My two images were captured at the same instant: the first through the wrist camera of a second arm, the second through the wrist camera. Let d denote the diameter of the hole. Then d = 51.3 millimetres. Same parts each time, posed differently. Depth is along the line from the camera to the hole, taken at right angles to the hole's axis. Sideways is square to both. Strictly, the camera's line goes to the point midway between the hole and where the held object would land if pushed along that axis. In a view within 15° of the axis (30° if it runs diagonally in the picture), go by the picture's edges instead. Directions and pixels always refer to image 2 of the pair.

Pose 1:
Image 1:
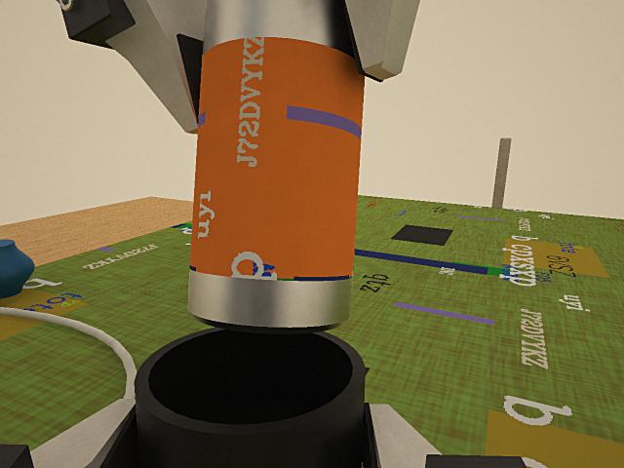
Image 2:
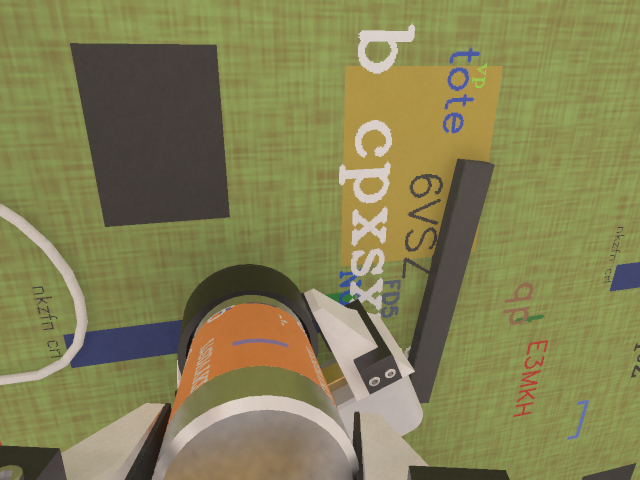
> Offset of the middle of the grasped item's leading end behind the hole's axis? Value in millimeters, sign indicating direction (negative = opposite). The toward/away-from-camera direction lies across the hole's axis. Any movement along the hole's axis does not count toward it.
-9
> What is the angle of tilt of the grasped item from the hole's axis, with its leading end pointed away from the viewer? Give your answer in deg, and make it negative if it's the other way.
11
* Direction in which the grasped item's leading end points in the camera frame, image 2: [-0.17, -0.14, 0.98]
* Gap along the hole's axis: 10 mm

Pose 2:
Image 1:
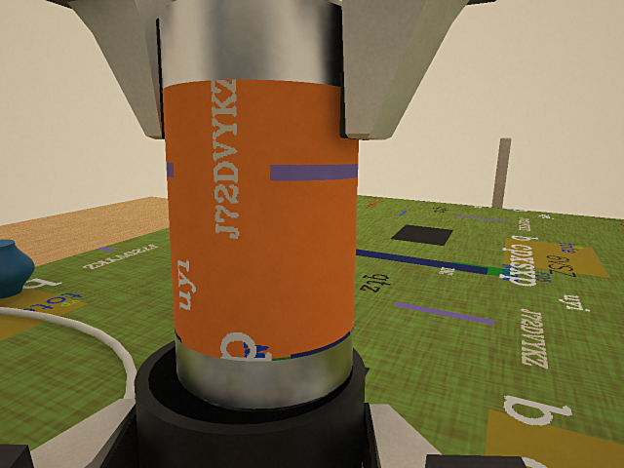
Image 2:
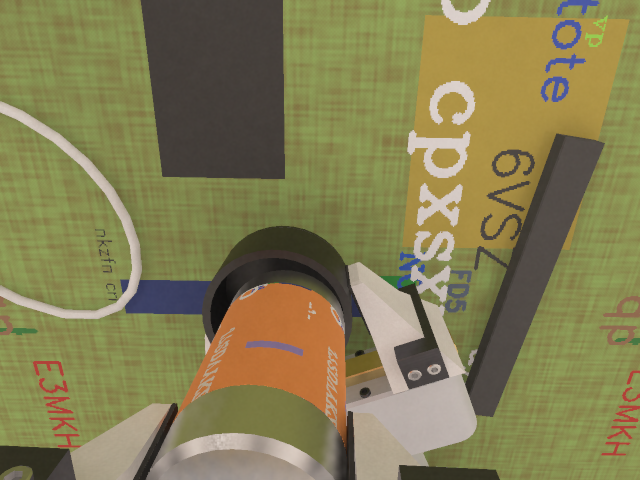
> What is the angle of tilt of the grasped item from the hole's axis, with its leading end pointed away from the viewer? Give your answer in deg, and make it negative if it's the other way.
0
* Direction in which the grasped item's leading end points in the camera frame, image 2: [0.04, -0.33, 0.94]
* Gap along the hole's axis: 0 mm

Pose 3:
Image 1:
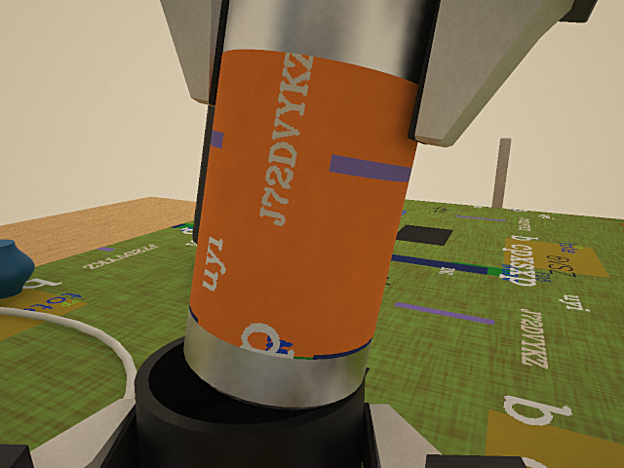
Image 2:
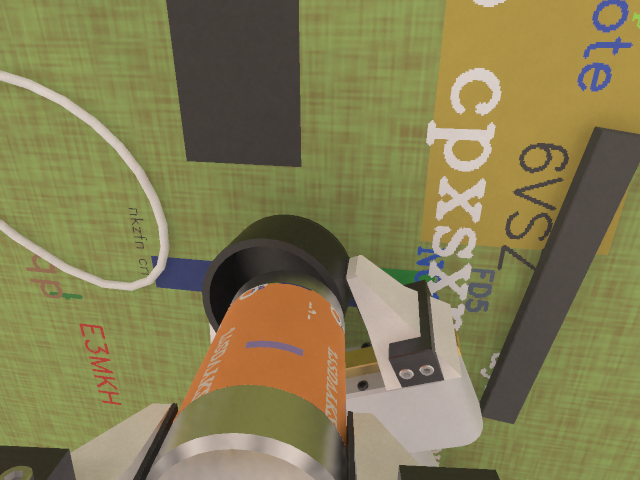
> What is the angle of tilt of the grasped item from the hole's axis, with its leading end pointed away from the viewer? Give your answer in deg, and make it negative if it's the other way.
7
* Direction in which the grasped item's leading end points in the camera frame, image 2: [0.04, -0.33, 0.94]
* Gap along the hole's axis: 4 mm

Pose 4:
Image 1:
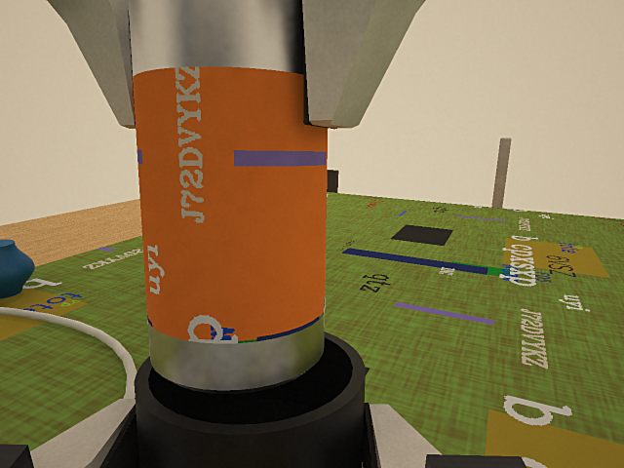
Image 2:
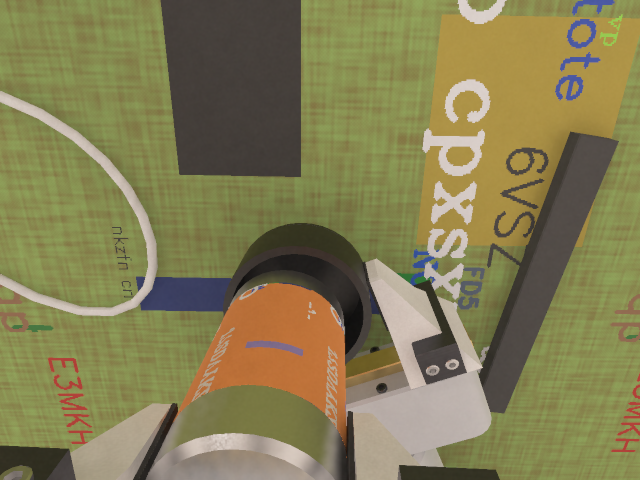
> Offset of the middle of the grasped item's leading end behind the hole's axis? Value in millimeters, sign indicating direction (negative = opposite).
1
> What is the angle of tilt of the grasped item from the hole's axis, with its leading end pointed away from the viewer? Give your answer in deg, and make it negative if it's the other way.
0
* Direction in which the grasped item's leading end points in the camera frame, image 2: [0.04, -0.34, 0.94]
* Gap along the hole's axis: 3 mm

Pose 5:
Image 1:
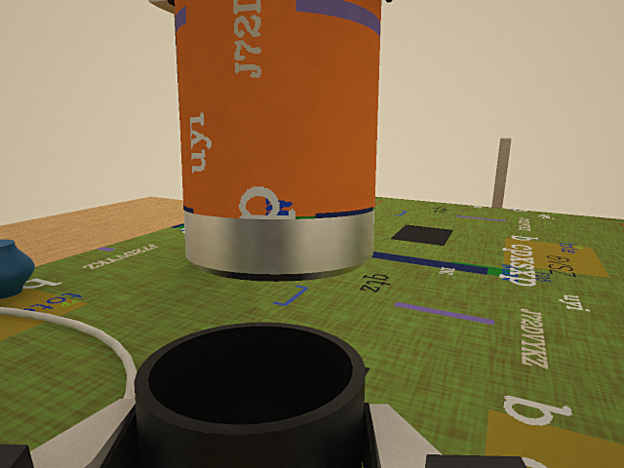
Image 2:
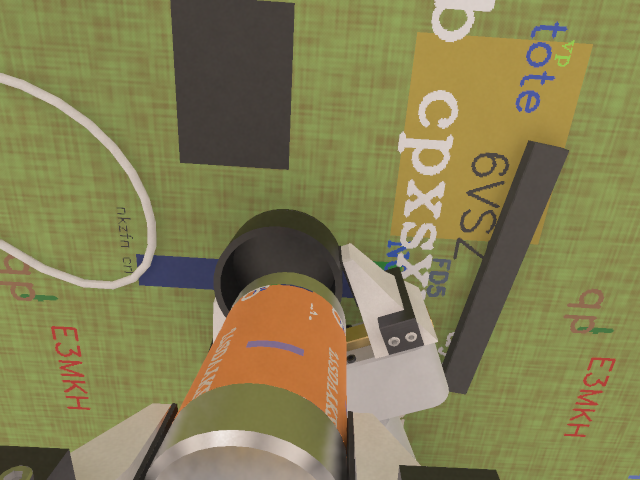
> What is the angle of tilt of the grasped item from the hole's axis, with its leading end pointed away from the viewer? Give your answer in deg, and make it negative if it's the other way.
0
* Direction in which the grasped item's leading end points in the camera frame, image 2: [0.05, -0.32, 0.95]
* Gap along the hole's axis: 29 mm
